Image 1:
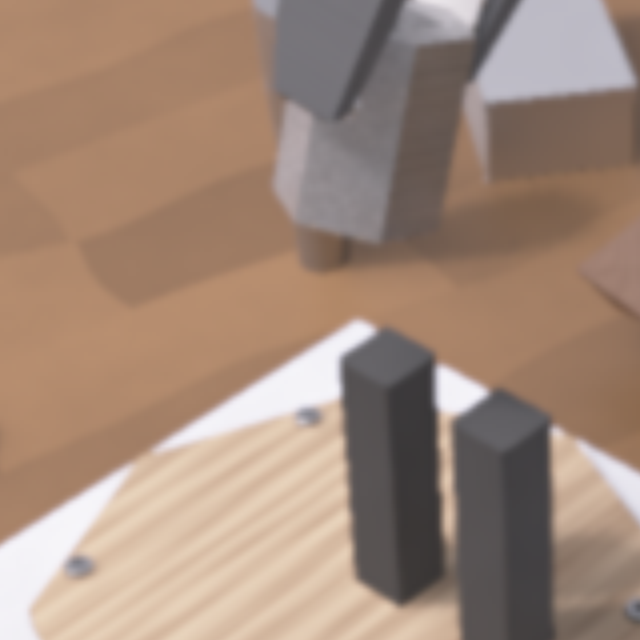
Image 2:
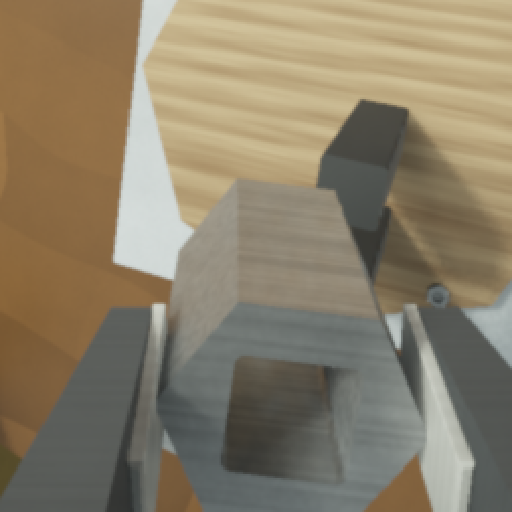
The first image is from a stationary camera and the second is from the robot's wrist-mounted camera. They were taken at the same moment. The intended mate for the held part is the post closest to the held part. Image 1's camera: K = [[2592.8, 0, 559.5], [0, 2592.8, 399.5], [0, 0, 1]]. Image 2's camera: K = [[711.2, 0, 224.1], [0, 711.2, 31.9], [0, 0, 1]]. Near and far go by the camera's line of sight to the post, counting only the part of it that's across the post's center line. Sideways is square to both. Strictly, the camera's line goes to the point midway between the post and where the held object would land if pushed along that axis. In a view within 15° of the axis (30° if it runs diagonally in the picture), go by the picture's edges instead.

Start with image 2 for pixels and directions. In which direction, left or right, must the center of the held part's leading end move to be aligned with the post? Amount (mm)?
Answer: right, 5.2 mm

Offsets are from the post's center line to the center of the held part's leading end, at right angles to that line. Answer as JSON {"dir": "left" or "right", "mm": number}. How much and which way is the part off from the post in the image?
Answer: {"dir": "left", "mm": 5.2}

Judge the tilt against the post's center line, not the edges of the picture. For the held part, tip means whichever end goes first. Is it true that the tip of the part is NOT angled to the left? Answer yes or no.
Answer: no

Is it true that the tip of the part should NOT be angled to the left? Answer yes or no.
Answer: yes

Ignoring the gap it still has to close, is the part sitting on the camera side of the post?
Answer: No

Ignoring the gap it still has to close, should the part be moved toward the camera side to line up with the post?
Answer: Yes

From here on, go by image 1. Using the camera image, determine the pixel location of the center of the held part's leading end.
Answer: x=355, y=210

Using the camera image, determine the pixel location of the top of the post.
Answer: x=386, y=355

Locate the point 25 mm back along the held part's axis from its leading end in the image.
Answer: x=381, y=65

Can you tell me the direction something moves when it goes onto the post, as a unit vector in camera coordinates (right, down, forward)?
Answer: [0.01, 0.79, 0.62]

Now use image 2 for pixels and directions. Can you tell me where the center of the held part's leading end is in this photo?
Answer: x=273, y=262

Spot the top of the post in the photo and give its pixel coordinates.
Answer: x=348, y=192

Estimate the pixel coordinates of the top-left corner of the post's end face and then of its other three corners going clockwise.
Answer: x=321, y=152, x=388, y=168, x=377, y=232, x=311, y=215

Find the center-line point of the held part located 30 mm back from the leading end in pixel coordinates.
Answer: x=288, y=398

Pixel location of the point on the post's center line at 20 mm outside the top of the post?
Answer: x=329, y=232

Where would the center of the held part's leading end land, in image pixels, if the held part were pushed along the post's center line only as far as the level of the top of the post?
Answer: x=318, y=188

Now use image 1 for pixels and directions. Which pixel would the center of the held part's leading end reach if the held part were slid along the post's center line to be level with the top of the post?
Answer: x=366, y=372
